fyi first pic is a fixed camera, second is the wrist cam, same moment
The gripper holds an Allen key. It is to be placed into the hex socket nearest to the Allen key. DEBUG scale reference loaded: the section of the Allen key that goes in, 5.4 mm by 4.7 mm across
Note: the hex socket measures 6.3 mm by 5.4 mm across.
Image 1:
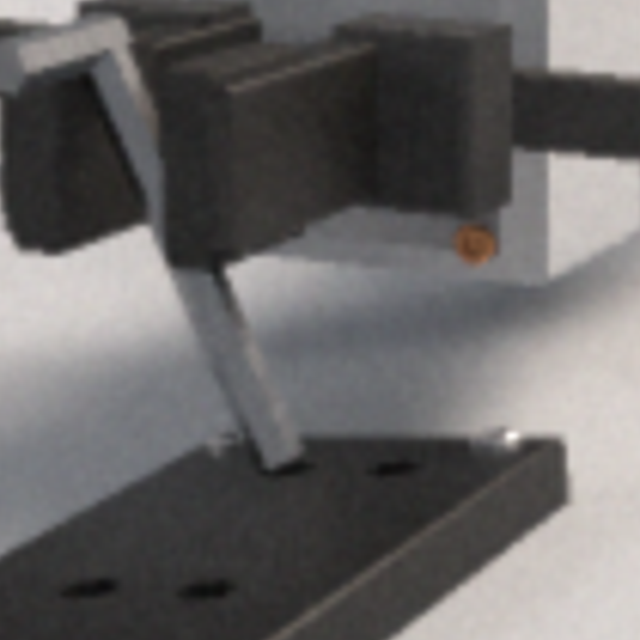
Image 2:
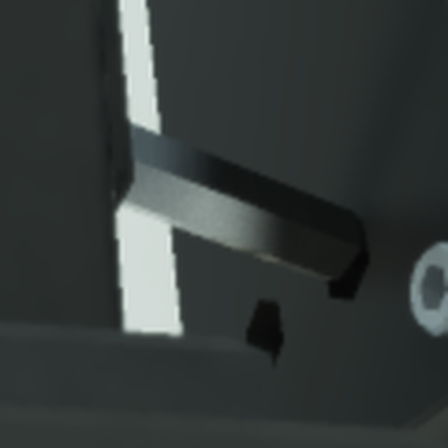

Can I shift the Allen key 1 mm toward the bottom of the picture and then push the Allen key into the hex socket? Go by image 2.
Not yet. Swing the Allen key's tail end 9.6° toward the bottom of the picture and 14.9° to the far side, pivoting on its tip. Then make that move, and guide it straight in.
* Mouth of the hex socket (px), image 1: [288, 469]
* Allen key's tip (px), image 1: [282, 464]
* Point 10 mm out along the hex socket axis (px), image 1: [275, 377]
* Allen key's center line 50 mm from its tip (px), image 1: [85, 19]
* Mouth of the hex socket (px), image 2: [345, 258]
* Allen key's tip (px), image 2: [335, 245]
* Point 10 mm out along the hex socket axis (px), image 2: [206, 238]
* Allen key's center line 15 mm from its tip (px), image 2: [162, 179]
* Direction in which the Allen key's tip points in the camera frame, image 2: [0.84, 0.31, 0.45]
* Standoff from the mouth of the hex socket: 1 mm
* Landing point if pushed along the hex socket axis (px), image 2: [346, 247]
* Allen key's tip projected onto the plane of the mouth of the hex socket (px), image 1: [283, 471]
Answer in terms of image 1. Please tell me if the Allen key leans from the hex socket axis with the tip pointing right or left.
Right
